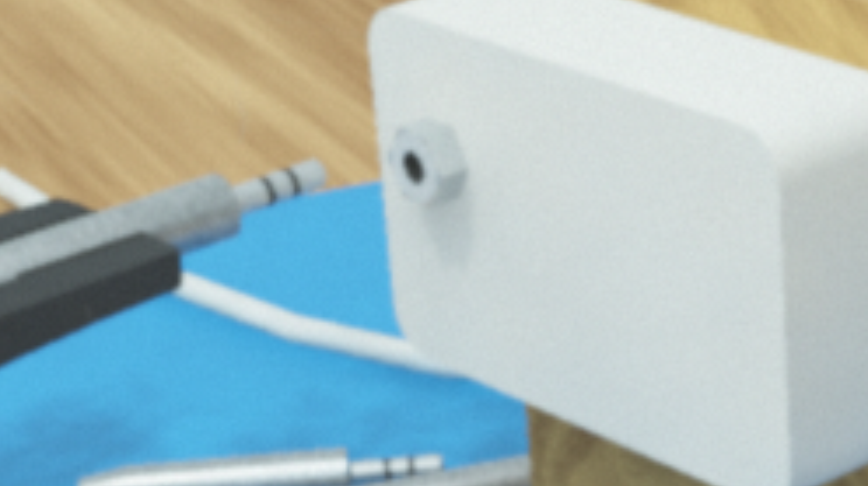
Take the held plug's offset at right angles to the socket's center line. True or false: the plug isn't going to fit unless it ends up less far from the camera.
False
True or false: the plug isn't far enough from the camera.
True
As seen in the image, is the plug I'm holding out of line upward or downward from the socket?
upward
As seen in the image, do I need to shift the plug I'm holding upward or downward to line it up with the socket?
downward
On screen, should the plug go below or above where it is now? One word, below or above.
below
